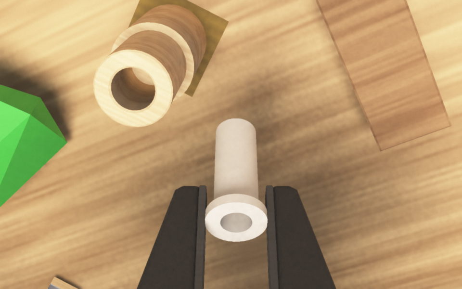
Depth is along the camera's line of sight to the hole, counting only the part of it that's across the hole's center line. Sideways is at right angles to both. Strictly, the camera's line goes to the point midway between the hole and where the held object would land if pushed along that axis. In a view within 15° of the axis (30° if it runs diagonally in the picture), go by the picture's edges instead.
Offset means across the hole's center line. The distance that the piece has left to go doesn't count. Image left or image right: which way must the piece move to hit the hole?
Image left
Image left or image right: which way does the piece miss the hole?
Image right
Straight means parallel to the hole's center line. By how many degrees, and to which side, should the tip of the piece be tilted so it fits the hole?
12° to the right
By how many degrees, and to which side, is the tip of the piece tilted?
12° to the left
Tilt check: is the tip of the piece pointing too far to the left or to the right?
left
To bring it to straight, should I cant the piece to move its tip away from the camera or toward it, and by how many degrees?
Tip away from the camera, 18°
